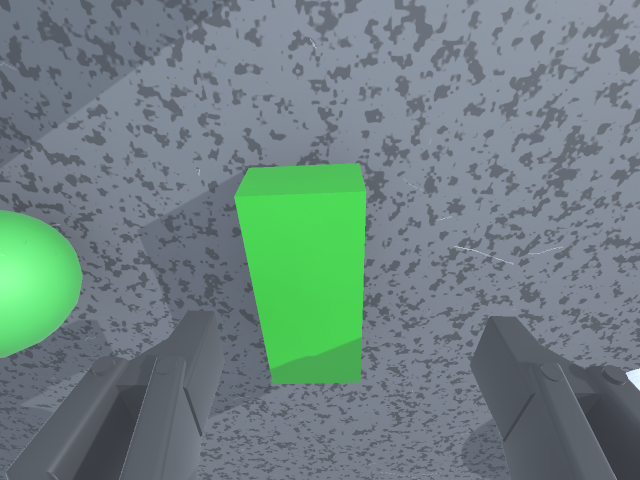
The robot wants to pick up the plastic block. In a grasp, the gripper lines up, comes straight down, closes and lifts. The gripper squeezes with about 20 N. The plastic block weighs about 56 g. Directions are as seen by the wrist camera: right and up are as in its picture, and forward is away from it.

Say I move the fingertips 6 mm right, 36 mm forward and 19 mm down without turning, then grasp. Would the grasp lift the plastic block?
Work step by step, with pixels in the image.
Open fingertips: [261, 356] and [453, 360]
Their height above the table: 11 mm
Way in: clear.
The fingers overlap it by 10 mm from their tips.
Width at the pads: 37 mm
Once gripped, the pads press on it about 10° from head-on.
Weight: about 56 g
Center of mass: [310, 287], 37 mm horizontally from the middle of where it's gripped
The pads can hold that.
Answer: Yes.

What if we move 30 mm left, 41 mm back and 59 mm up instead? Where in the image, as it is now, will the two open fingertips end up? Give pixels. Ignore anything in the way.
[0, 92] and [425, 100]

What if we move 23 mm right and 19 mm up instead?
[292, 276] and [551, 281]

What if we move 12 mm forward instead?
[230, 327] and [462, 331]

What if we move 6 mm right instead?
[238, 337] and [496, 342]
